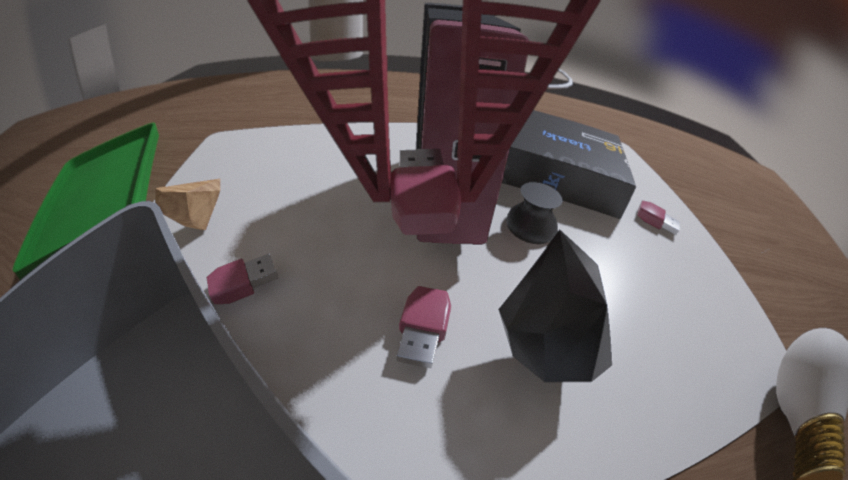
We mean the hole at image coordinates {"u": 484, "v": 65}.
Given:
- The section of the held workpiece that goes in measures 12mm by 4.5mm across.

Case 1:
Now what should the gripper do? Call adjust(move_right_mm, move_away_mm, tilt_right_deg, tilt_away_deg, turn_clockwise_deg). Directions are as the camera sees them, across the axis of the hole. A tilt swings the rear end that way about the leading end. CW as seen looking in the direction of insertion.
adjust(23.8, -20.5, -4, -4, 4)
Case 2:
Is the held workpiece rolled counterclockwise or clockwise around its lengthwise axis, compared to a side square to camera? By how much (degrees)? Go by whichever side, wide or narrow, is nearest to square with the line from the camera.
clockwise, 6°
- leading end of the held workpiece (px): (419, 155)
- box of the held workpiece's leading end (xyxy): [399, 148, 440, 162]
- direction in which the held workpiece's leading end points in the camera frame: [-0.07, -0.71, 0.70]
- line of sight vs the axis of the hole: 16°
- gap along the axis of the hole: 1.11 cm
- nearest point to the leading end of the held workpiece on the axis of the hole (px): (491, 75)
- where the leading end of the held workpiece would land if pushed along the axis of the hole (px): (420, 139)
